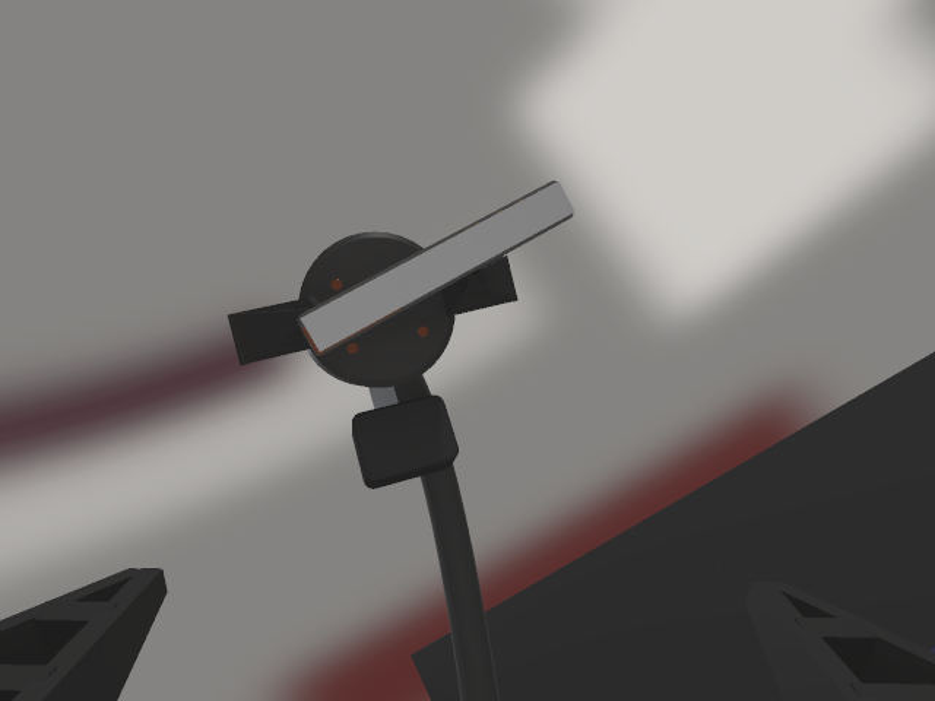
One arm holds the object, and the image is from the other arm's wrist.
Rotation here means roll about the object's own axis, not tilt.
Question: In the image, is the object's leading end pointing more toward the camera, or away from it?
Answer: Toward
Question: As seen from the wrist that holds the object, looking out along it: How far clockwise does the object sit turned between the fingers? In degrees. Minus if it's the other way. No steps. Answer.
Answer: 15.8
